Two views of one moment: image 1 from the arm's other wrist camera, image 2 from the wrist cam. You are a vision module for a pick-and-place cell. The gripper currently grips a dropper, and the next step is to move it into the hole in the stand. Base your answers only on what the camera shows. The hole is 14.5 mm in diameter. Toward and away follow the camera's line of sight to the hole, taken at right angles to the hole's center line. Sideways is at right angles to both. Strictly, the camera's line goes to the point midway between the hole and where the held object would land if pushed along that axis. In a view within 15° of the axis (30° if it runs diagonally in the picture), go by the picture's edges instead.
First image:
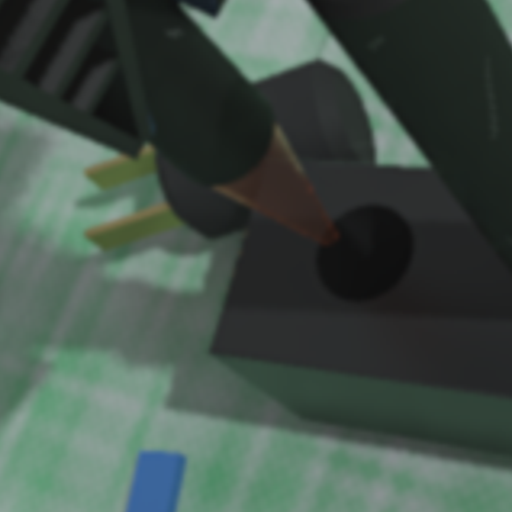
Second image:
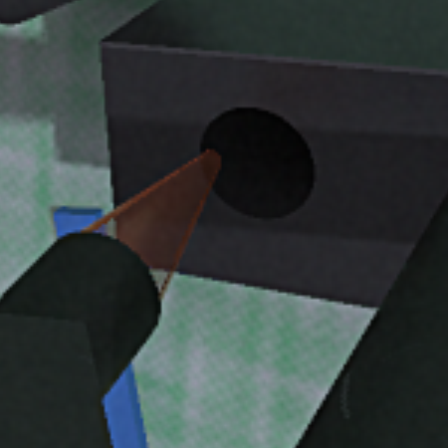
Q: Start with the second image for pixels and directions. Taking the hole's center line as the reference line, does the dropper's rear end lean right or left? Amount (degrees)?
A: Right, 2 deg
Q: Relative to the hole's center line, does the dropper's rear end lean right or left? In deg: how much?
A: Right, 2 deg
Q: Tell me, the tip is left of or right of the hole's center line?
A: Left
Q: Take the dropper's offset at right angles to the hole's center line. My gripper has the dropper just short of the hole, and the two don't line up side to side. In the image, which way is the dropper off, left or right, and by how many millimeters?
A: Left, 4.0 mm
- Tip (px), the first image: (329, 237)
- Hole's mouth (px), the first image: (364, 252)
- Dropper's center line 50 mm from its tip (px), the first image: (147, 60)
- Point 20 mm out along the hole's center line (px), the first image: (303, 188)
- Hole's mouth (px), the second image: (255, 163)
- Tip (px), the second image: (212, 159)
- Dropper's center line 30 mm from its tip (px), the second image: (108, 281)
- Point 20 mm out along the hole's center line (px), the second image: (190, 234)
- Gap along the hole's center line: 0.23 cm
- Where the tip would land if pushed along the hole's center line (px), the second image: (219, 152)
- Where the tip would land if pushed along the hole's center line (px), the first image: (336, 244)
